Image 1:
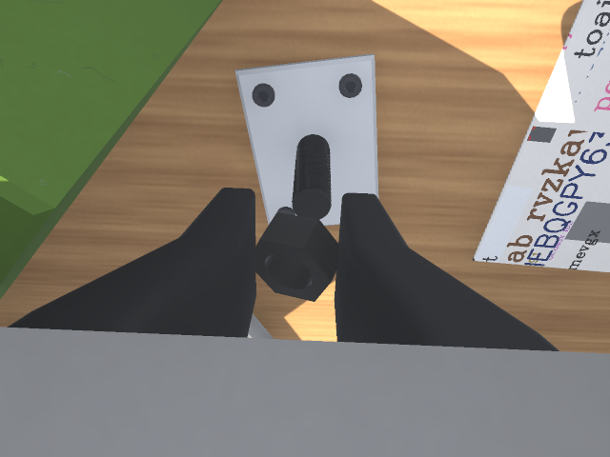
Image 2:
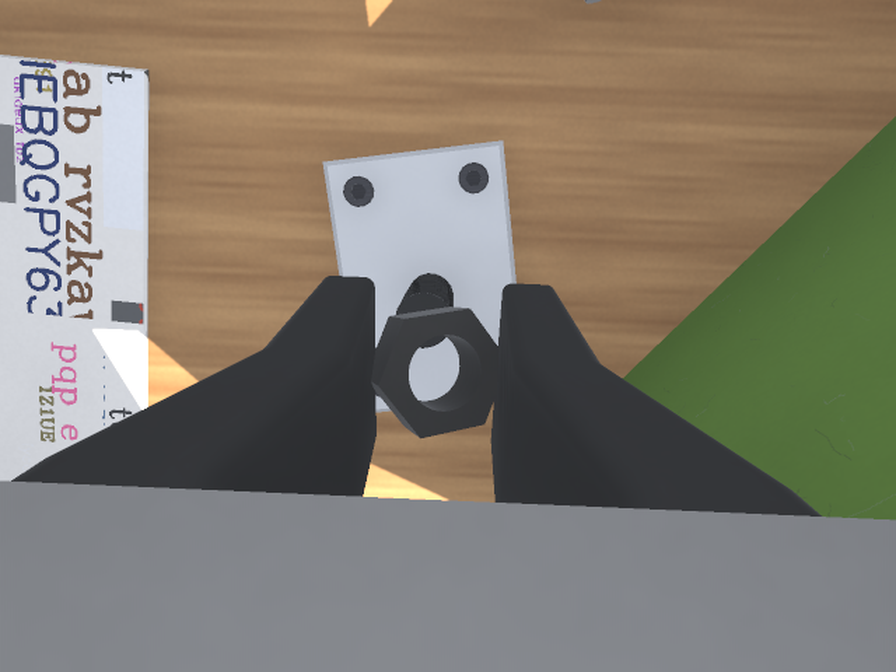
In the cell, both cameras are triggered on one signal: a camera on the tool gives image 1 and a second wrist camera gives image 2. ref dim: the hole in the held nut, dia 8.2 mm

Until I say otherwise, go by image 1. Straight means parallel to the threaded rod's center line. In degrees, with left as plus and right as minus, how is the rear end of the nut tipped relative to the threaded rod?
+20°

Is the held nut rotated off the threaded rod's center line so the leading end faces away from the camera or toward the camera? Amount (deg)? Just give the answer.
8 degrees toward

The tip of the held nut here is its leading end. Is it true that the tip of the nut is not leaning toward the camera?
No
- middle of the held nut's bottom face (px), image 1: [303, 242]
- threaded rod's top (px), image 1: [311, 206]
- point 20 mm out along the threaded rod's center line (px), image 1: [309, 277]
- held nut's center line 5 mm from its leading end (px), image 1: [292, 264]
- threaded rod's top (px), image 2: [423, 320]
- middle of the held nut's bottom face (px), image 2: [426, 365]
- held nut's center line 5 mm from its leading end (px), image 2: [440, 371]
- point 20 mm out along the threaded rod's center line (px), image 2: [414, 354]
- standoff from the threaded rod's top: 14.5 mm
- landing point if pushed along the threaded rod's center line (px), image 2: [431, 339]
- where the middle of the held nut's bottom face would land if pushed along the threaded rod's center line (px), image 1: [306, 195]

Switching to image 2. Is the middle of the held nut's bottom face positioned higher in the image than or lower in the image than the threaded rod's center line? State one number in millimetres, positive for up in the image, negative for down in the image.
-2.6
